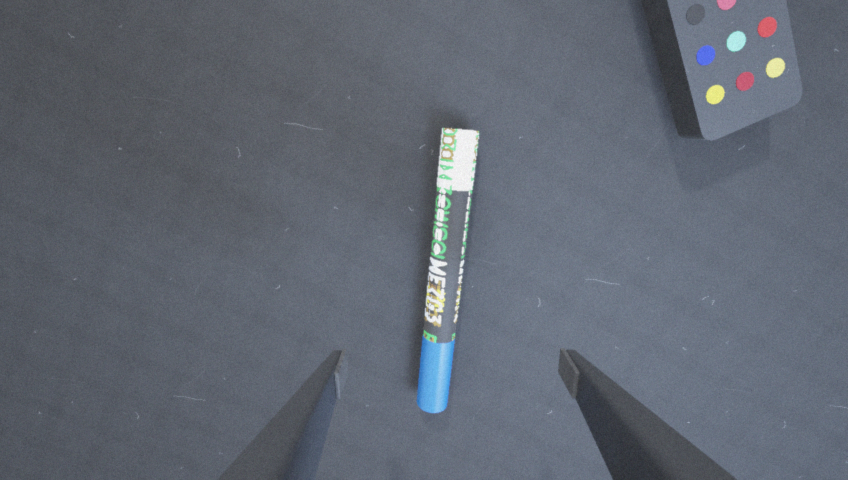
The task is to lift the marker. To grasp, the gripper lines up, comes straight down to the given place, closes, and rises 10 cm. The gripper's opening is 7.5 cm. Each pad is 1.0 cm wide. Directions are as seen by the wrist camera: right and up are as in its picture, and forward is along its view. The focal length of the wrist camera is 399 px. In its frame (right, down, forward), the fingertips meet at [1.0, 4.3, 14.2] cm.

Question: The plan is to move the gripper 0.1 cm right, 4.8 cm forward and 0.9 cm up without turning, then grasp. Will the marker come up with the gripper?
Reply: No.

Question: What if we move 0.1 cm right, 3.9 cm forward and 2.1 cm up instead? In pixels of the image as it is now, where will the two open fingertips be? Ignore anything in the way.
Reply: [366, 288] and [532, 287]

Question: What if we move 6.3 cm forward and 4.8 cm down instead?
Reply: [371, 416] and [517, 415]

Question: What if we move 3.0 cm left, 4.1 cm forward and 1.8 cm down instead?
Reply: [299, 372] and [463, 371]

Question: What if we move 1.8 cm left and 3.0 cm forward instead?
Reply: [318, 339] and [493, 339]
